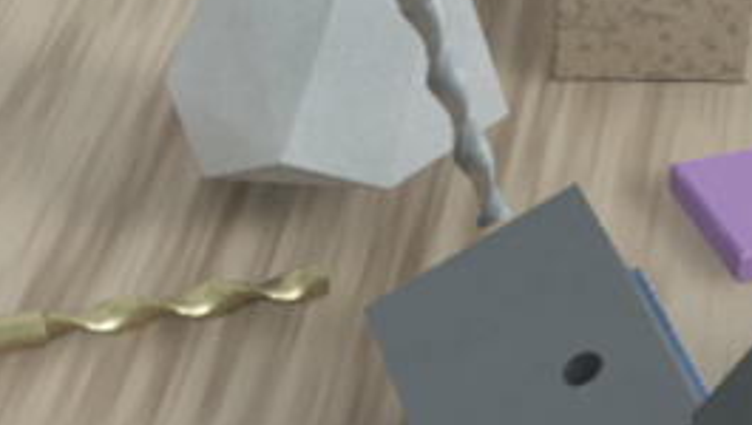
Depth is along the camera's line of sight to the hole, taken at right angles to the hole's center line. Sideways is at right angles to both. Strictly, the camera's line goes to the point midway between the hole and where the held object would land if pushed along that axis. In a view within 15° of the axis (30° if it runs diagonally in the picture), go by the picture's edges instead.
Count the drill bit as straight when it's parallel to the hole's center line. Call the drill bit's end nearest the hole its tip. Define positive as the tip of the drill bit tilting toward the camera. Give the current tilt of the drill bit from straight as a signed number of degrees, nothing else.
-6
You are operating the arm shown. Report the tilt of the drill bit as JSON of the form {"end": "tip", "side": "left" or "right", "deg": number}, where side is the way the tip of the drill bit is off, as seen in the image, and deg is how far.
{"end": "tip", "side": "left", "deg": 10}
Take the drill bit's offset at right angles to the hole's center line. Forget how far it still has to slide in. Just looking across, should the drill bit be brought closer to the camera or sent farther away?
closer
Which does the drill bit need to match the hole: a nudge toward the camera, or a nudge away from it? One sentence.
It needs a nudge toward the camera.
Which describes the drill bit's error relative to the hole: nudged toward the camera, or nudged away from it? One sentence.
It's nudged away from the camera.
